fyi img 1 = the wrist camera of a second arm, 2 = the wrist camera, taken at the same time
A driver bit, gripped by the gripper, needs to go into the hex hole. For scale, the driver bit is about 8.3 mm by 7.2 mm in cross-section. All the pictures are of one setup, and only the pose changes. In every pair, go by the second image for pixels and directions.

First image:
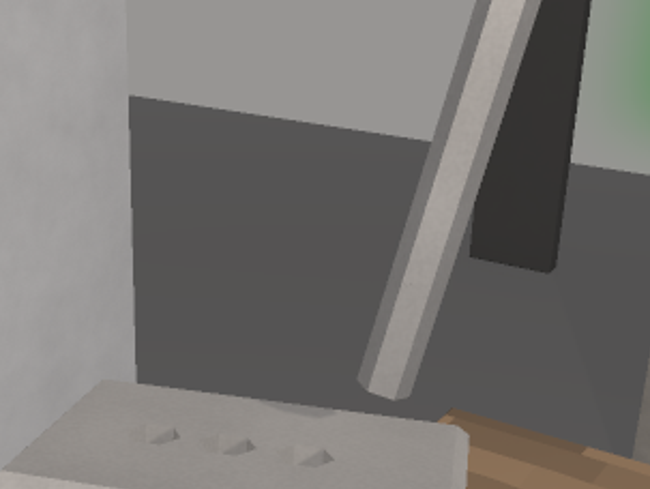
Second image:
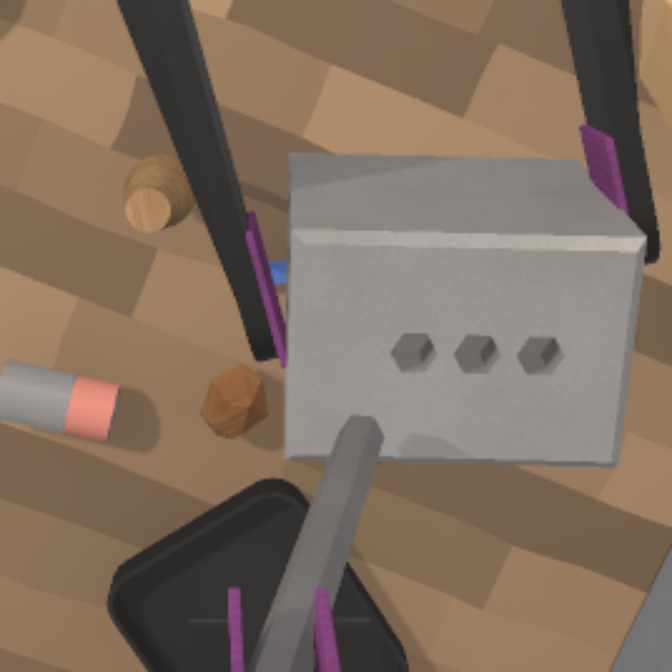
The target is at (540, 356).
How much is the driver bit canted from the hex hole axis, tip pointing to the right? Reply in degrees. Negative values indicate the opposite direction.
11

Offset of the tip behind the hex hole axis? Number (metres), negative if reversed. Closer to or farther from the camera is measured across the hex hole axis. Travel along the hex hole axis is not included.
0.0017

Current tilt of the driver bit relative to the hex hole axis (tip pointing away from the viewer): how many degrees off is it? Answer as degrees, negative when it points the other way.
4

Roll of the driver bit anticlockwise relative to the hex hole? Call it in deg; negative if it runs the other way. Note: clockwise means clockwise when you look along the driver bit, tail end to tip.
0
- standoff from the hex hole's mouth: 0.0068 m

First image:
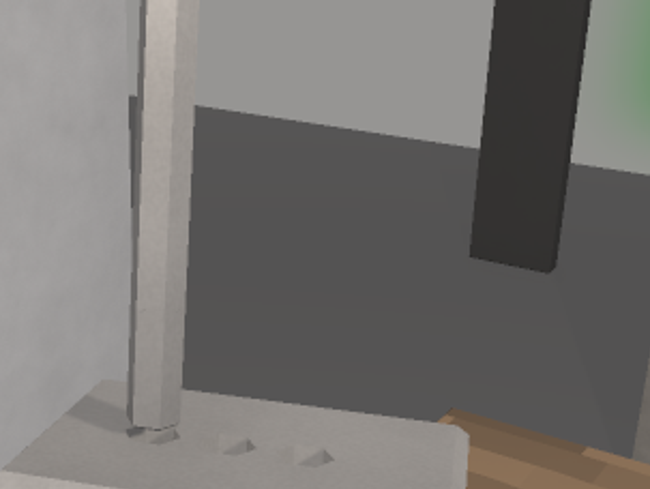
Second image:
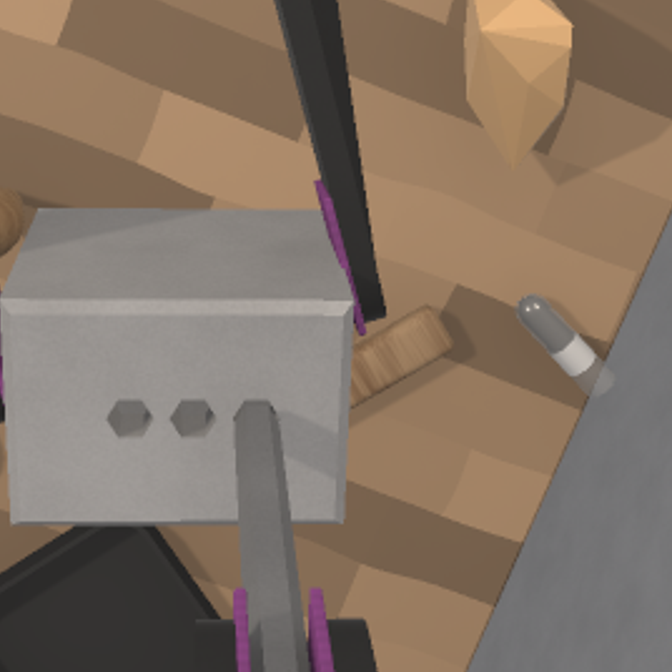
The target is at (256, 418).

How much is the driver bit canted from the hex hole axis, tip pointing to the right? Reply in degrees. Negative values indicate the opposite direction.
0

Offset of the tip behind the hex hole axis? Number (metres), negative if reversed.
0.0000

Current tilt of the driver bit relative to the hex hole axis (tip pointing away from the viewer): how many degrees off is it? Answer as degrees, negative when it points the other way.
0

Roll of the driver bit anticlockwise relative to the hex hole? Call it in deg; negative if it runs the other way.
0
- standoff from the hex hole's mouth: 0.0018 m

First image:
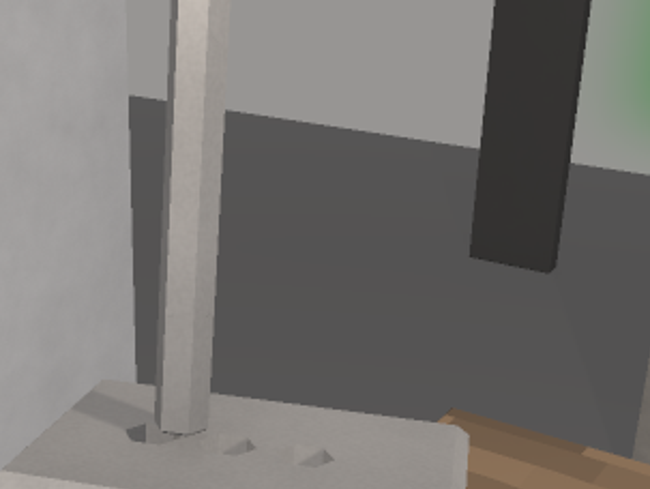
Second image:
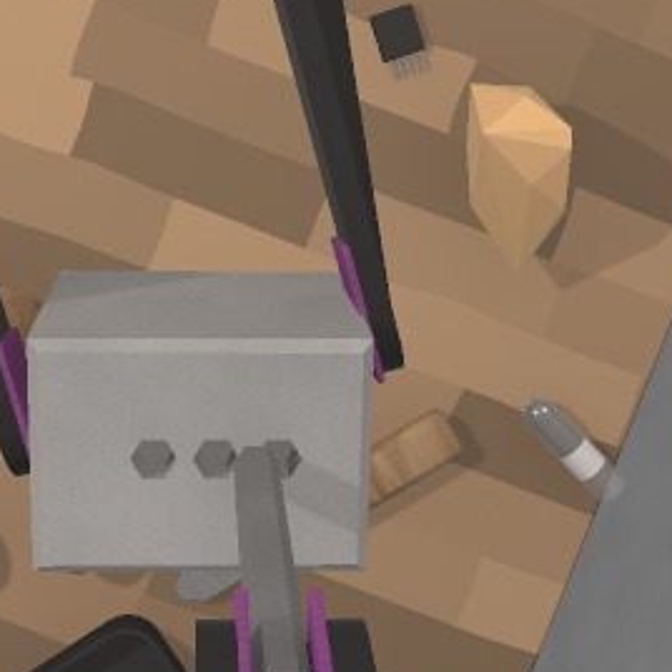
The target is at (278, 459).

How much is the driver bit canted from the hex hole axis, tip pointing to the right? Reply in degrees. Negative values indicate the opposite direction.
0

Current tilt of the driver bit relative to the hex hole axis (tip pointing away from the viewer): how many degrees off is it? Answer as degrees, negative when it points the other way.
0

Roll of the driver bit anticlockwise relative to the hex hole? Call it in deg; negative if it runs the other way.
0
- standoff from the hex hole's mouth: 0.0015 m

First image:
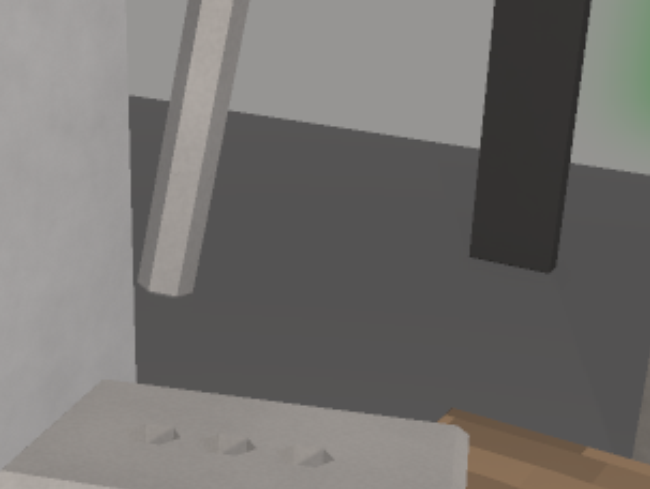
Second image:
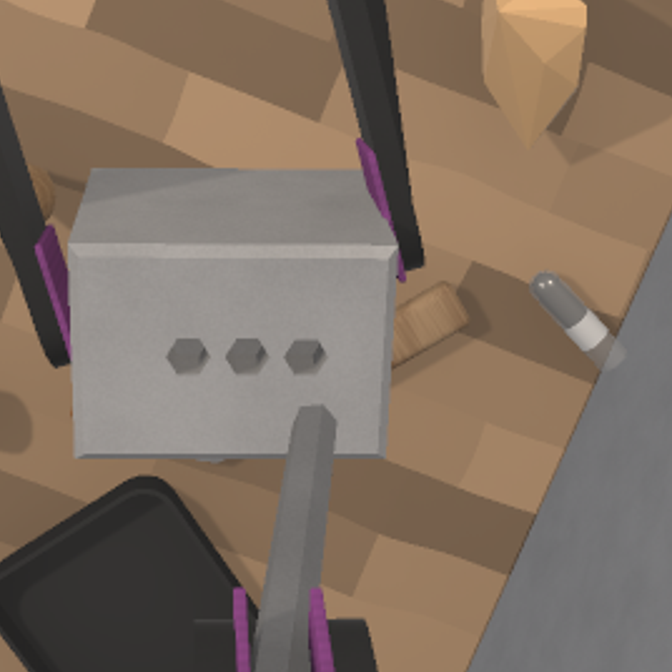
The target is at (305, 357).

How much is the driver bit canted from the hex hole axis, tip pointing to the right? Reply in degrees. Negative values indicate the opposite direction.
8

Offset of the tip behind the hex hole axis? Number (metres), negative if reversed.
0.0038

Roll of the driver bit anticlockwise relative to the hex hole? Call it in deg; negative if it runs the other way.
11
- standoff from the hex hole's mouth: 0.0212 m
